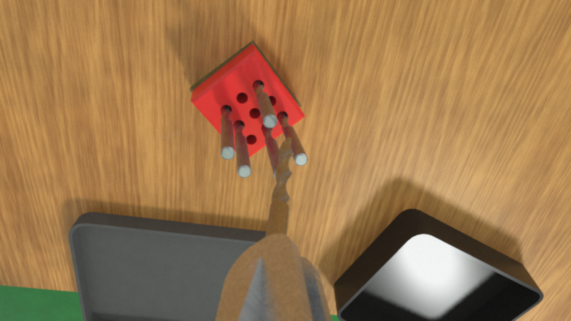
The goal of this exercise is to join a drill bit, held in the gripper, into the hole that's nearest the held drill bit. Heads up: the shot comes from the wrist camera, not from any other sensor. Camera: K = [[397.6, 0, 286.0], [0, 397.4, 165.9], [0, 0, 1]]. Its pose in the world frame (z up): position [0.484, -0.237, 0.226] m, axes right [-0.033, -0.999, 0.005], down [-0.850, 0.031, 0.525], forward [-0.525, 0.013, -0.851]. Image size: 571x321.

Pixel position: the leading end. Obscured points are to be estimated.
[287, 142]

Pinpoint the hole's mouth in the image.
[270, 101]

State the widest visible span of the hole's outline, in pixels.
11 px

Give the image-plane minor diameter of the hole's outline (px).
11 px

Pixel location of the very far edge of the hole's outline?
[272, 106]

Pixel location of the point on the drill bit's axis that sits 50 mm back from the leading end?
[277, 221]

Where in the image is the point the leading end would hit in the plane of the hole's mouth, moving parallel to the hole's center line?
[270, 98]

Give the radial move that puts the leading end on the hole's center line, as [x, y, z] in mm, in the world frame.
[-1.6, -0.2, 0.1]

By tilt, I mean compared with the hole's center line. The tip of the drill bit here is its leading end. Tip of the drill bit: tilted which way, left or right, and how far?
12.8° to the right

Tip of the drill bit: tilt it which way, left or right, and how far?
12.8° to the left

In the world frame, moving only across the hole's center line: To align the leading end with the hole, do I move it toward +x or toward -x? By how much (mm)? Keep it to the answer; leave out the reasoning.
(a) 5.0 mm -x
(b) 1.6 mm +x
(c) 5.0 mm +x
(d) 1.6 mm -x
d

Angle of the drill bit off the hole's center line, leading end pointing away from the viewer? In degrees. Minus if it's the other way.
-0.7

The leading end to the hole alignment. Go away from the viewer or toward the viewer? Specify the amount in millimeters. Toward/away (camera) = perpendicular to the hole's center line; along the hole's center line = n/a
Away, 1.6 mm

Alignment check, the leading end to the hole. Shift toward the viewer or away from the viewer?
Away

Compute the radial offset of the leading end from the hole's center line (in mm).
1.6 mm
